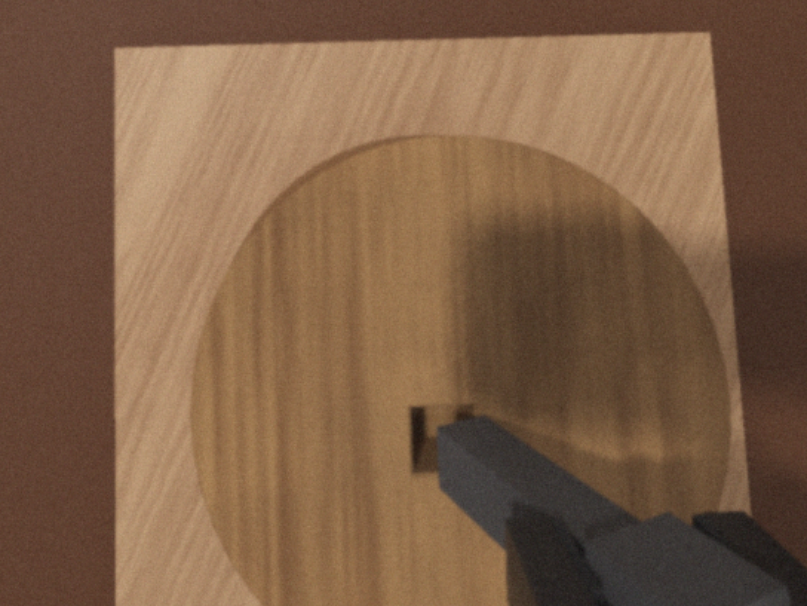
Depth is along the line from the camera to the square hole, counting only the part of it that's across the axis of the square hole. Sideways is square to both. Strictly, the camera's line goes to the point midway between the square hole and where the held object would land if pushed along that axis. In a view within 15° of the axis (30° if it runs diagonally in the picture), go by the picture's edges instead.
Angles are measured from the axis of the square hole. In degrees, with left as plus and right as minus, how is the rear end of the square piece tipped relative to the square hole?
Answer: -19.1°
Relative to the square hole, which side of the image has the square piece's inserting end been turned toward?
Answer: Left
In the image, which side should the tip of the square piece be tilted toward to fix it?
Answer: Right
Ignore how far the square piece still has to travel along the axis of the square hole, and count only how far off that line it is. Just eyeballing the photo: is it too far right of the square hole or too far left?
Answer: It's too far right.
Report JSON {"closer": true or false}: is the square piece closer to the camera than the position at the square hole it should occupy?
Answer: {"closer": false}
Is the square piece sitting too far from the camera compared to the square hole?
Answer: Yes
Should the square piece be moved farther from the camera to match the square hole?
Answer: No
